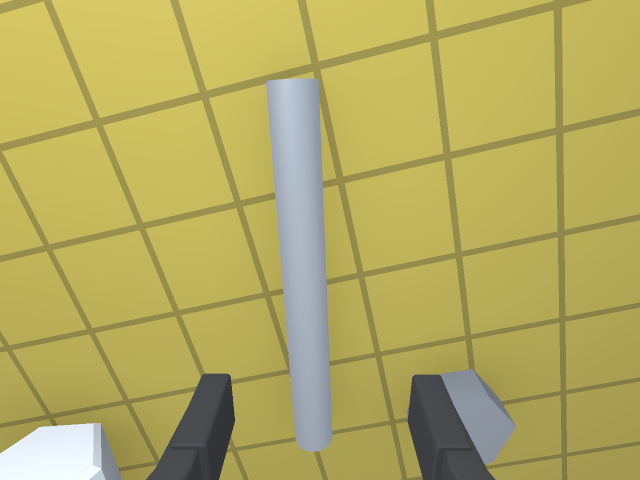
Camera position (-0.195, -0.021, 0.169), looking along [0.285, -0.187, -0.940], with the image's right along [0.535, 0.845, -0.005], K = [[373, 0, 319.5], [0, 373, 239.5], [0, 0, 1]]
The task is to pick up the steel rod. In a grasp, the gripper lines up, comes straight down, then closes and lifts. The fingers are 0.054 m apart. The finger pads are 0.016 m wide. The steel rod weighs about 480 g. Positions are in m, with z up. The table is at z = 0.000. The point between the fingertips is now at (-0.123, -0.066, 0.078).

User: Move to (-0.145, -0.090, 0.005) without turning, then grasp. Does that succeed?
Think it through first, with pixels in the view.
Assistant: Open fingertips: (200, 277) and (311, 278)
Their height above the table: 0.005 m
Way in: a finger hits the steel rod at (311, 309).
Answer: No.

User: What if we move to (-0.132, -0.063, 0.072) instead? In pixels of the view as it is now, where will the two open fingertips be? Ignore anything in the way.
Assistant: (228, 359) and (400, 360)

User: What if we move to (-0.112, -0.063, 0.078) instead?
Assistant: (263, 418) and (435, 418)

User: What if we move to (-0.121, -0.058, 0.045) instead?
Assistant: (273, 329) and (412, 329)

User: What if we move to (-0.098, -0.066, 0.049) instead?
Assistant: (287, 386) and (422, 387)
